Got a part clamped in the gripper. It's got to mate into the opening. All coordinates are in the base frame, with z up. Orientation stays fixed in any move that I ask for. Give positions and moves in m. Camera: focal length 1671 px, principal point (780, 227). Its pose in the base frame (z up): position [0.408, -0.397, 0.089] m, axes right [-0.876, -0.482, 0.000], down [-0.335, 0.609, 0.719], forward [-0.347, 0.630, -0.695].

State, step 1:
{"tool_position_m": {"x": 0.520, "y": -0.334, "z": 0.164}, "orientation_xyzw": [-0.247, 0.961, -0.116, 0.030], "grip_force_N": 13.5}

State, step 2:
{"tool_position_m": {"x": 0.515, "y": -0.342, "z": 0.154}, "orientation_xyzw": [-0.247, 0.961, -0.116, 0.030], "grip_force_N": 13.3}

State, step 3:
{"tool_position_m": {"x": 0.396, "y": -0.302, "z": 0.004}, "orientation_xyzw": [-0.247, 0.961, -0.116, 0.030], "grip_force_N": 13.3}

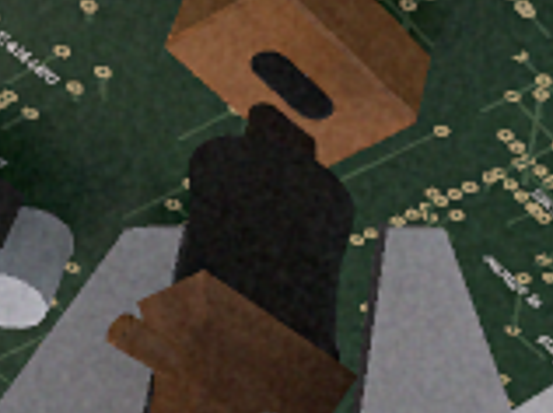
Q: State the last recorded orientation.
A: [-0.247, 0.961, -0.116, 0.030]
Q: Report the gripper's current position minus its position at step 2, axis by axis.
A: {"x": -0.119, "y": 0.040, "z": -0.150}
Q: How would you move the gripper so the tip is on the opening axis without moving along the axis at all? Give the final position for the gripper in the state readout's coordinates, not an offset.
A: {"x": 0.396, "y": -0.304, "z": 0.004}
